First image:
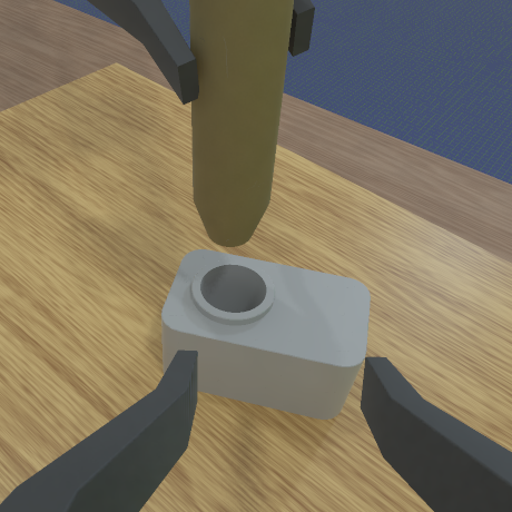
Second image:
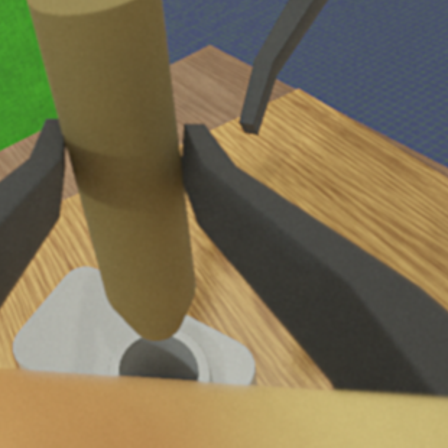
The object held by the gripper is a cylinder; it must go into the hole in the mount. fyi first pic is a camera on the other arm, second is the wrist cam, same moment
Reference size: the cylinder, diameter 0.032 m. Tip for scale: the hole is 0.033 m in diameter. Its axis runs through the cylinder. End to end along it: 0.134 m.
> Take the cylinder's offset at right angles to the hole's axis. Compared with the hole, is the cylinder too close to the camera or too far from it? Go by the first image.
Too close
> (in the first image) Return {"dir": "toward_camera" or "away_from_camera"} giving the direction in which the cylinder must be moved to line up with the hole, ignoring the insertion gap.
{"dir": "away_from_camera"}
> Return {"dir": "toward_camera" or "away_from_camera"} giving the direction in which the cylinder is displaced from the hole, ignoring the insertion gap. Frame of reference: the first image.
{"dir": "toward_camera"}
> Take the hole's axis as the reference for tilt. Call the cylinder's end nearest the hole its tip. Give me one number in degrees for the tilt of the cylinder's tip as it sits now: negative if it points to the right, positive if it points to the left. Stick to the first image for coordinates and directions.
-2°
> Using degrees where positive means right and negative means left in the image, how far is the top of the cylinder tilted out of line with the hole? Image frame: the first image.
-2°
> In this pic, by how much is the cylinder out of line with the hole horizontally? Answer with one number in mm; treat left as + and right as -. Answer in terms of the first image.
+4.5 mm
